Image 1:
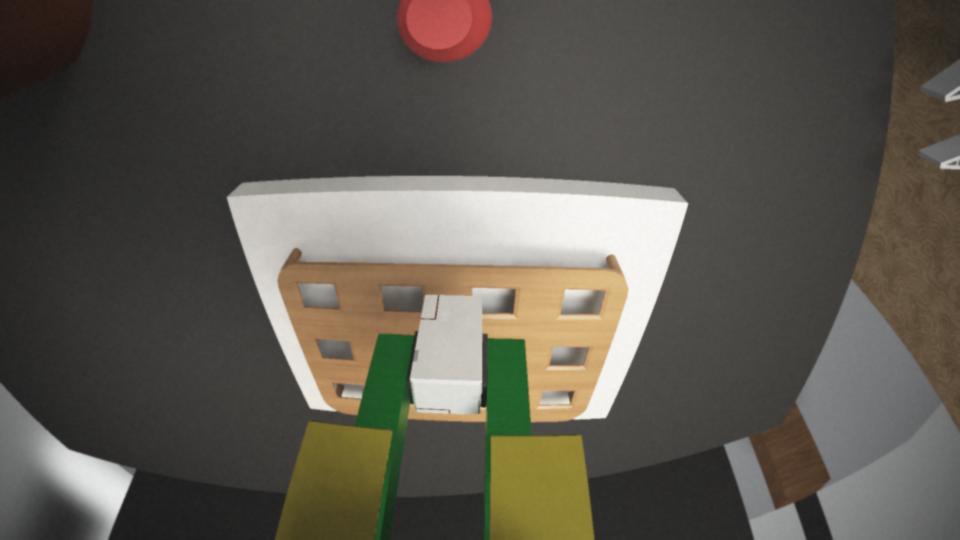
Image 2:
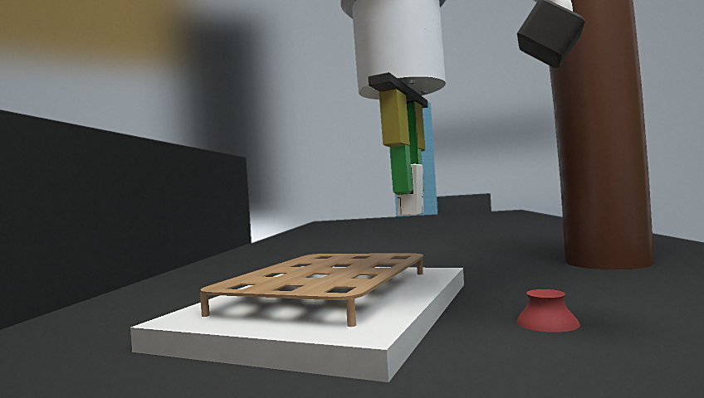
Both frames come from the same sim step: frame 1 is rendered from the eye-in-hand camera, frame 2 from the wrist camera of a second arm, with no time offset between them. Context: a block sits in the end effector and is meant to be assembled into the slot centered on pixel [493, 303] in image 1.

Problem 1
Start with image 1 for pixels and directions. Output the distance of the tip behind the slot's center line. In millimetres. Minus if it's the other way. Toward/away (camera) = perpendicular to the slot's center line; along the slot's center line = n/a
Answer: -31.0
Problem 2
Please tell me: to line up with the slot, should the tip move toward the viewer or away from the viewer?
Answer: away
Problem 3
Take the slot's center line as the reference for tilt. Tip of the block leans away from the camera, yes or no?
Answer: Yes
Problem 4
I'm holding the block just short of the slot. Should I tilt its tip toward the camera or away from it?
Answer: Toward the camera.
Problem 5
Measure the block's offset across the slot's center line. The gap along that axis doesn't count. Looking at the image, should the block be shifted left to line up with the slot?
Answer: No
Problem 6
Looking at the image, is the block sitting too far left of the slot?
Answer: Yes
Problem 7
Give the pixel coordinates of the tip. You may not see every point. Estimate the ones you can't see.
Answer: (454, 311)
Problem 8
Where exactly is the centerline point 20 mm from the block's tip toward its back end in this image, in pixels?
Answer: (449, 359)
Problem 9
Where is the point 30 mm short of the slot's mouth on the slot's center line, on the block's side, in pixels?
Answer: (495, 356)
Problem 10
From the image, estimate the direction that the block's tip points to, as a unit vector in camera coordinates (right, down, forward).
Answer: [0.02, -0.56, 0.83]
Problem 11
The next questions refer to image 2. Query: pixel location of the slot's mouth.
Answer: (364, 275)
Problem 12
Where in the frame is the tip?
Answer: (410, 214)
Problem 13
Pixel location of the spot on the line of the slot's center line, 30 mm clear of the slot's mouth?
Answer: (361, 231)
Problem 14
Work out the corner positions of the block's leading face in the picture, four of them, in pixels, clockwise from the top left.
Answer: (398, 215), (405, 213), (422, 213), (416, 215)
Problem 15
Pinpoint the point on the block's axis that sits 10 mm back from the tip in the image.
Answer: (410, 199)
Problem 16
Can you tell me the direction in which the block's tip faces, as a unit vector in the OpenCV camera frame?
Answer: [0.02, 1.00, 0.03]
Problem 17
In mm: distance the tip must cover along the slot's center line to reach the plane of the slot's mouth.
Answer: 39.1 mm
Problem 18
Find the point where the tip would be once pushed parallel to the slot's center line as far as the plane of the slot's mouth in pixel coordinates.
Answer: (414, 271)
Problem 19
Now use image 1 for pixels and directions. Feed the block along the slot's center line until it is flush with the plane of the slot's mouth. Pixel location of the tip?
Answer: (460, 241)
